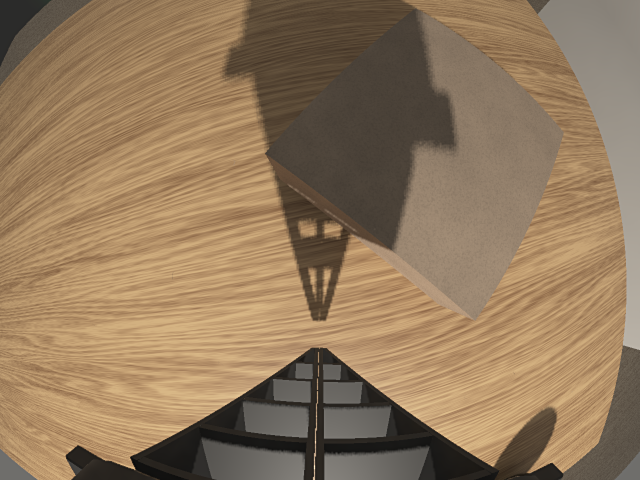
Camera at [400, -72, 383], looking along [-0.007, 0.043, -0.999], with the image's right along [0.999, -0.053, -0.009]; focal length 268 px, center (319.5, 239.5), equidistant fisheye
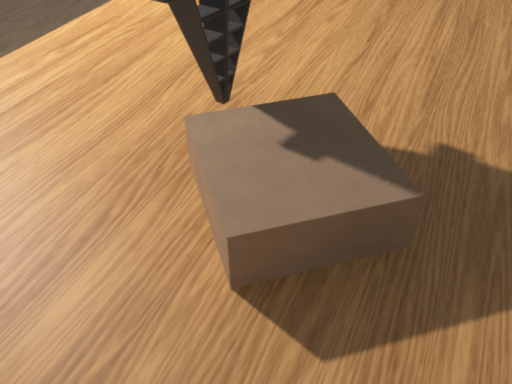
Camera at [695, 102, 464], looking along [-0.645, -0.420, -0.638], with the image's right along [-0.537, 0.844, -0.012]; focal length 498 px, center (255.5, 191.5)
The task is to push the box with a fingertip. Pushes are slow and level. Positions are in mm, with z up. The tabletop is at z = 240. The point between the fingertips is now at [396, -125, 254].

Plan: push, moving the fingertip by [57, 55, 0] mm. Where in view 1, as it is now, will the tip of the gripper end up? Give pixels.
[424, 240]

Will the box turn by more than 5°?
Yes

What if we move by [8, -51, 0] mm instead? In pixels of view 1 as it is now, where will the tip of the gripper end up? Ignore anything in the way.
[337, 431]

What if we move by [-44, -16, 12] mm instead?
[232, 390]
